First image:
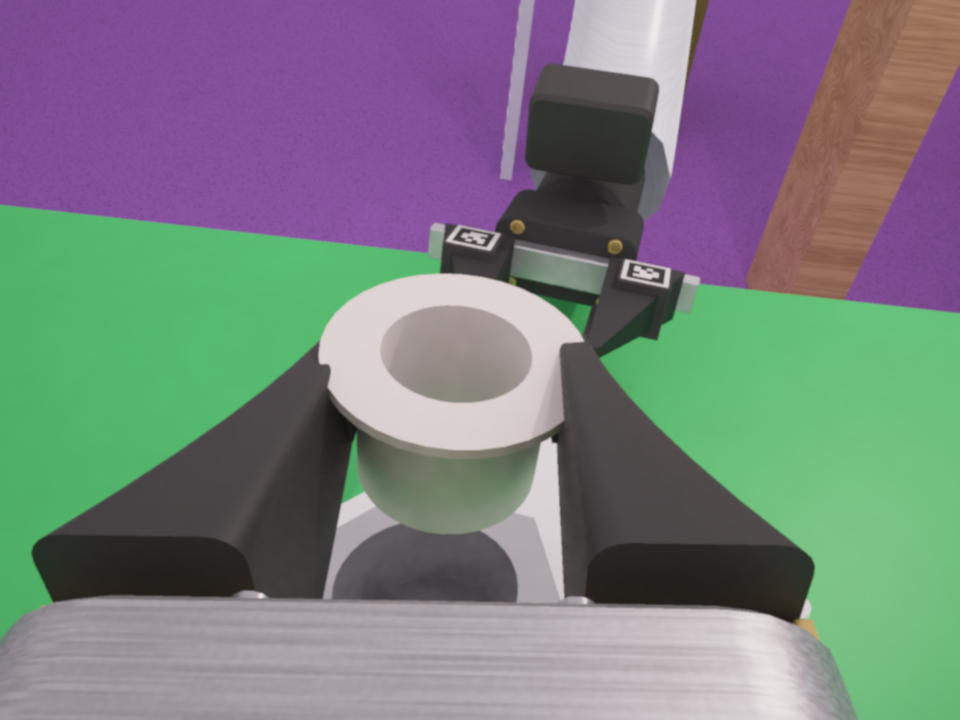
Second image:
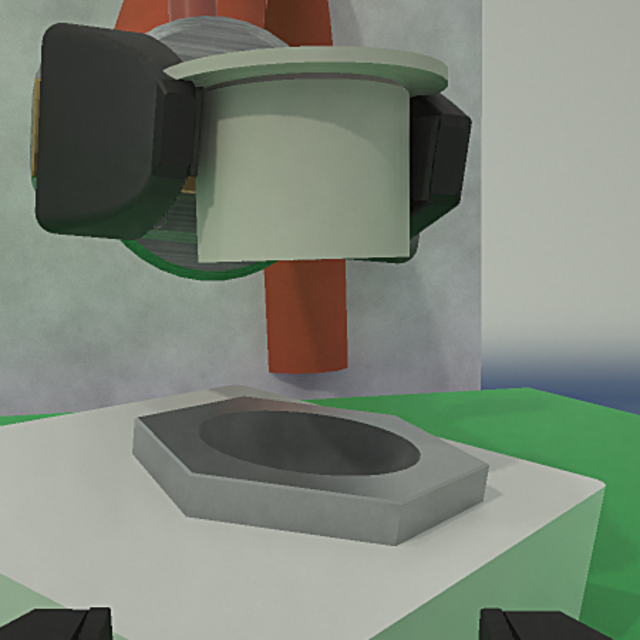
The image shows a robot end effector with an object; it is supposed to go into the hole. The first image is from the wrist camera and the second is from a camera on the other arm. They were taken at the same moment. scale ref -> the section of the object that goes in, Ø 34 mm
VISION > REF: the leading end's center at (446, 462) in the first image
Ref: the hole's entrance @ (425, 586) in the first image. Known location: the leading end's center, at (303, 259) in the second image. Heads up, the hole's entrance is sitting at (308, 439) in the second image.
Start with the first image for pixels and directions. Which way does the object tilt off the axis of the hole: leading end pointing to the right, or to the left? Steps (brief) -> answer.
Leading end at (446, 462)
20 mm back along its center line: (453, 385)
If it were straight, that would be at (442, 377)
The difference has a component of 10.6 px to the right
At about 5.66 px/mm, that's 10.6 / 5.66 = 1.9 mm
Its tail end leans asin(1.9 / 20) = 5° that way, so its leading end points to the left
So: Left
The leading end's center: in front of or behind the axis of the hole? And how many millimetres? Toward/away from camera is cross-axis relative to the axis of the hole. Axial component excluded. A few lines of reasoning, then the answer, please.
The first image: leading end at (446, 462), hole at (425, 586)
The second image: leading end at (303, 259), hole at (308, 439)
Let g be the gap along the axis, d the offset away from the first image's camera, and s the offset to the right in the first image
s ≈ 5.9 mm
In the first image it looks 22.4 mm out along the axis: 0.65 g + 0.76 d - 0.02 s = 22.4
In the second image it looks 28.9 mm out along the axis: 0.96 g - 0.25 d - 0.1 s = 28.9
Solving: g = 31.4 mm, d = 2.7 mm
So: Behind, 2.7 mm
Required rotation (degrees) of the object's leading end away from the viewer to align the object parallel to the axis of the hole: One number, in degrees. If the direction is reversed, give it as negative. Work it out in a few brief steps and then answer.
Leading end at (446, 462)
20 mm back along its center line: (453, 385)
If it were straight, that would be at (442, 377)
The difference has a component of 7.8 px toward the viewer
At about 3.27 px/mm, that's 7.8 / 3.27 = 2.4 mm
Its tail end leans asin(2.4 / 20) = 7° that way, so its leading end points away from the viewer
So: -7
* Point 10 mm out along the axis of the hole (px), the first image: (422, 553)
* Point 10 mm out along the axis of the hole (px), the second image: (315, 384)
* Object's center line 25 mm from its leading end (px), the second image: (300, 99)
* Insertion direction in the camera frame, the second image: [-0.10, 0.97, 0.24]
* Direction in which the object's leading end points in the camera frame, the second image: [0.03, 0.99, 0.16]
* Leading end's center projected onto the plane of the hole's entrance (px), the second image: (282, 444)
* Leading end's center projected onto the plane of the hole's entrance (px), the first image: (452, 573)
